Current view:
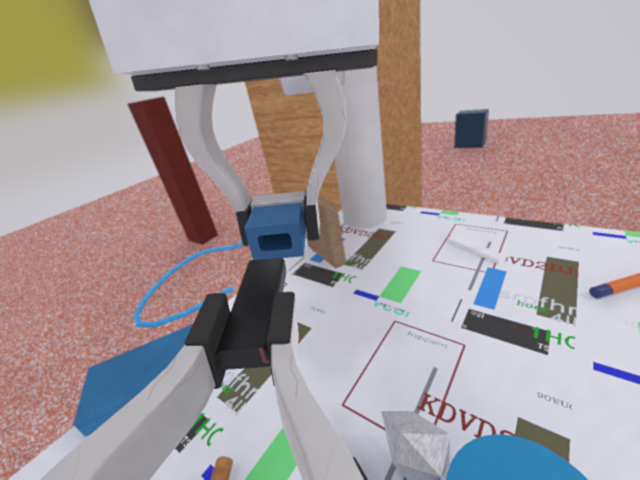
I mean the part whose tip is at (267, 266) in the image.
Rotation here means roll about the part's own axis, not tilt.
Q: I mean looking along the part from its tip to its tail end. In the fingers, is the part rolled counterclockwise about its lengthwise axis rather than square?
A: No
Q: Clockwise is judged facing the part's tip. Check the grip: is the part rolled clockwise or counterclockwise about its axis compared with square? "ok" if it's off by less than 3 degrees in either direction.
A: Clockwise
